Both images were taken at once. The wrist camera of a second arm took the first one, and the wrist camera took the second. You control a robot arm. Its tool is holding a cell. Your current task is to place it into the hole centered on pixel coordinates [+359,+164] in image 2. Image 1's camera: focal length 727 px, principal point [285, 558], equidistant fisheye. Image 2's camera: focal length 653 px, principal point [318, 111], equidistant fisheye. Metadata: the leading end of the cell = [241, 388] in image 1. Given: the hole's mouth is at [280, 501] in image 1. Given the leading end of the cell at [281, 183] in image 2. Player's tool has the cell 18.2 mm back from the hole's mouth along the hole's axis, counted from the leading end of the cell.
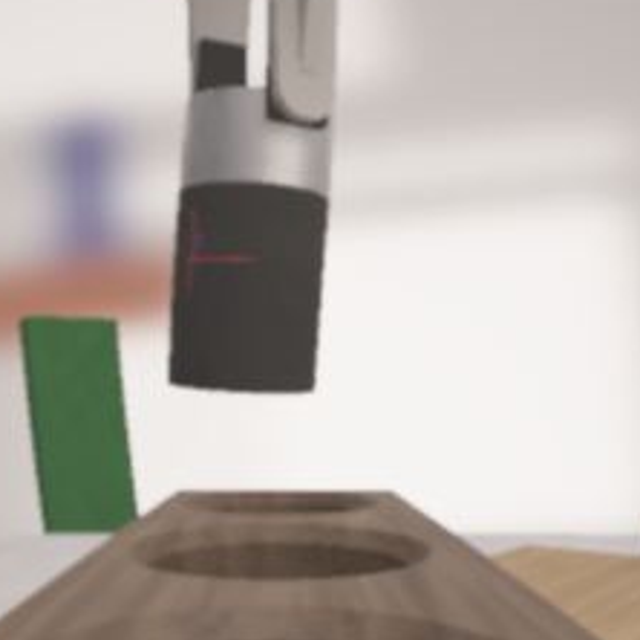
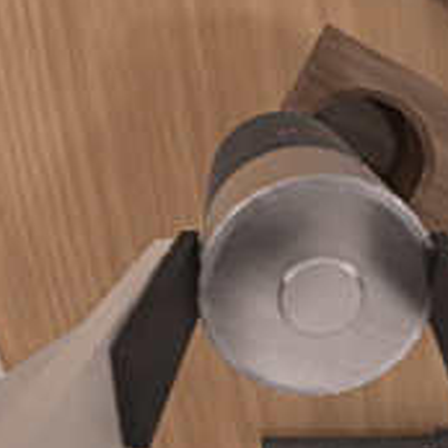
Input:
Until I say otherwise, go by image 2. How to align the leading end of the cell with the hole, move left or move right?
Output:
right
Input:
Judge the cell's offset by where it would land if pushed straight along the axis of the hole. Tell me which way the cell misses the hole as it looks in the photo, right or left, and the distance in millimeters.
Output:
Left, 15.2 millimeters
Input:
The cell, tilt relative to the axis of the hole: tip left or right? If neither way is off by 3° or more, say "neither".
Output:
left
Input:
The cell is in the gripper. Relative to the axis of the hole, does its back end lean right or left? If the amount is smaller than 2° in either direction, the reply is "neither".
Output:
right
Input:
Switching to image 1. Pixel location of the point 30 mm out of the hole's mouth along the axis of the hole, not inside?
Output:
[280, 309]
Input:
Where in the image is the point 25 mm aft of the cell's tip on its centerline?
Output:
[250, 245]
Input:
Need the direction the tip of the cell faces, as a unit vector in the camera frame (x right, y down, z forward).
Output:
[-0.07, 0.95, 0.30]
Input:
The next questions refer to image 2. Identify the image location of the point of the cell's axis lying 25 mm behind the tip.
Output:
[295, 224]
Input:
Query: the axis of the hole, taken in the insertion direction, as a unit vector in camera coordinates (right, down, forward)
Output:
[-0.01, -0.14, 0.99]
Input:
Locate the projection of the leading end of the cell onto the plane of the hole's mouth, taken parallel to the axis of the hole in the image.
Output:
[286, 161]
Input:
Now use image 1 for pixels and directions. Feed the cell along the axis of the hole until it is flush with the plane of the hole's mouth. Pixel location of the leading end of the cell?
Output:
[241, 492]
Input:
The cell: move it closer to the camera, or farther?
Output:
Closer
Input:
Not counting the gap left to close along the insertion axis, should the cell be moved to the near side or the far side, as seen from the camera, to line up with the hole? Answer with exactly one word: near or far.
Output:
near
